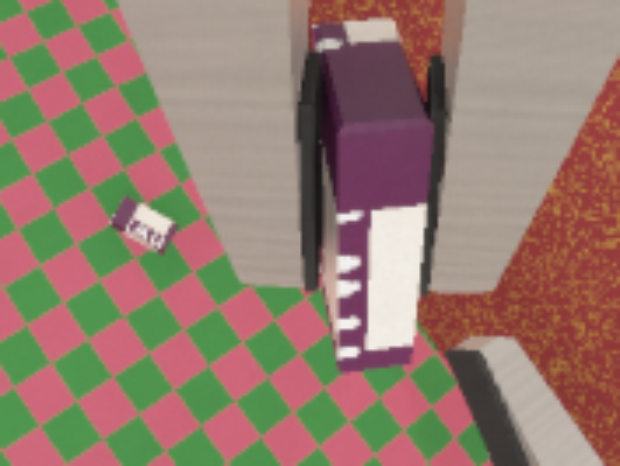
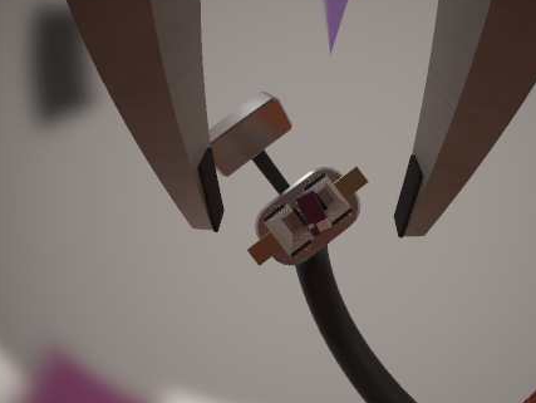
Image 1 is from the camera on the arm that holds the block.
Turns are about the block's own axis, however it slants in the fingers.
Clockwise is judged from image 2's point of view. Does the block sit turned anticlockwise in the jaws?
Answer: no
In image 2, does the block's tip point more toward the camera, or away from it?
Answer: toward
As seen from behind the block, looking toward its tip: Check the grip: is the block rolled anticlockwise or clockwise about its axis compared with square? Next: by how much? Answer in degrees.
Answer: 12° anticlockwise
